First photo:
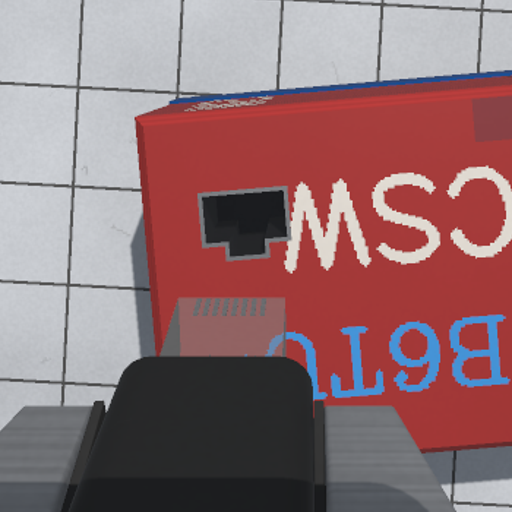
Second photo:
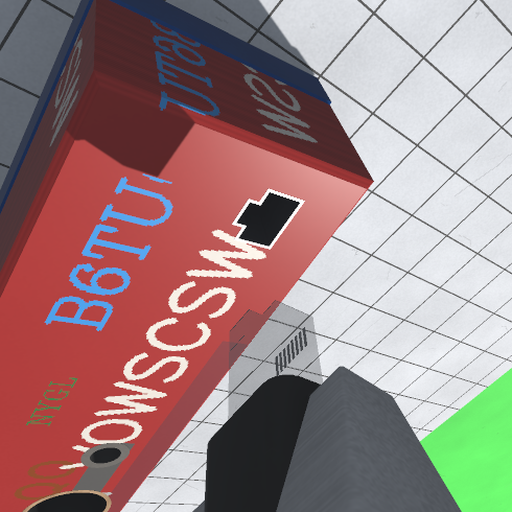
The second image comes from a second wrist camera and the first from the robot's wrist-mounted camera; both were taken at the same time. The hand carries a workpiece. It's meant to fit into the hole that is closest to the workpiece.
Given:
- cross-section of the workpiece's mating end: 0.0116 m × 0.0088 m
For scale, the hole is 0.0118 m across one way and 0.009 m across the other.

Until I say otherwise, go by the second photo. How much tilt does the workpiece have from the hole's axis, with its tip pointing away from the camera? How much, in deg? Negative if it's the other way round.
8.2
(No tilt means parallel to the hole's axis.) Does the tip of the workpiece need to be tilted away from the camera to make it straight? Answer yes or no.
no
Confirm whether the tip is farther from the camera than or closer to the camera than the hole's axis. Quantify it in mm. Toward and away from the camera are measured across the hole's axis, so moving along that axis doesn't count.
3.8 mm closer
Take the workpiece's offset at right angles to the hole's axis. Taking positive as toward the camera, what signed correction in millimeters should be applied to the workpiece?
-3.8 mm
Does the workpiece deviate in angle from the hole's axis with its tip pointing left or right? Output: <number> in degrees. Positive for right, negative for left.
7.8
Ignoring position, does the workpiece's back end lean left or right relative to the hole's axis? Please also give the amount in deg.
7.8° left
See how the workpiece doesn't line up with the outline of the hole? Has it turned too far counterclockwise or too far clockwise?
clockwise
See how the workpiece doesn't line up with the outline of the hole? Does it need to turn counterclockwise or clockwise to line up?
counterclockwise
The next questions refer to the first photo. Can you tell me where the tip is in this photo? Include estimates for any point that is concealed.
x=232, y=323
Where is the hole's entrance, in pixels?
x=244, y=216
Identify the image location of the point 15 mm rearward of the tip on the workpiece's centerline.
x=217, y=411
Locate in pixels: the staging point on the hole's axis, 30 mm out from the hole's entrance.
x=221, y=275
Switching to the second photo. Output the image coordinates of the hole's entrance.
x=269, y=220
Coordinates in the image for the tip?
x=271, y=332
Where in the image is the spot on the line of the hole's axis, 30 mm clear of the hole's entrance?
x=311, y=350
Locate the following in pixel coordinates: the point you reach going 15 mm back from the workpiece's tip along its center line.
x=277, y=421
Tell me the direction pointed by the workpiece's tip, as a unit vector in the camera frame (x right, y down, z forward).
[-0.17, -0.54, 0.82]
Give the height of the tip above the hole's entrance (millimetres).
27.4
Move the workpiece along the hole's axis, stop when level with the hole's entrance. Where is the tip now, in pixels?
x=239, y=213
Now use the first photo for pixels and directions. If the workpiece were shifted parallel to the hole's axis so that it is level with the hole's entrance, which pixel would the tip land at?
x=251, y=258
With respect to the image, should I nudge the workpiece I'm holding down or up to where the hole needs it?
up
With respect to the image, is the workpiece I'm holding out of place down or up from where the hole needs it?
down
